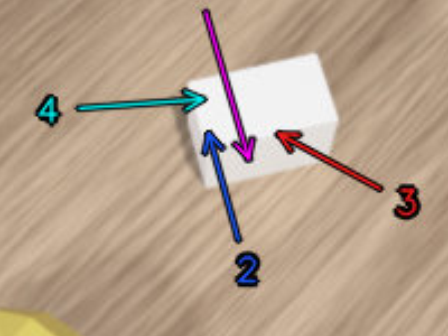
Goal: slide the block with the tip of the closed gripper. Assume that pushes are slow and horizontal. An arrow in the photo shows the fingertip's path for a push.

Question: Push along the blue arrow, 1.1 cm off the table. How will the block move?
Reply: It slides, and turns clockwise by about 45° (seen from above).

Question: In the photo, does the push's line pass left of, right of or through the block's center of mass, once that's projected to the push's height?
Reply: Left of it

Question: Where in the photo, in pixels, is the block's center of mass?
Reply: (259, 122)

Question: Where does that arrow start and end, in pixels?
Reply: From (238, 240) to (208, 133)
